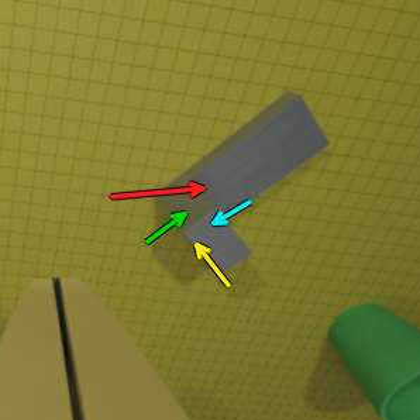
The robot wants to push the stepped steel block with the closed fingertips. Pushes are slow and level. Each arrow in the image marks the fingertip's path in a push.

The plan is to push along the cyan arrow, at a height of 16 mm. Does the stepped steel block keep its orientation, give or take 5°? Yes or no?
No
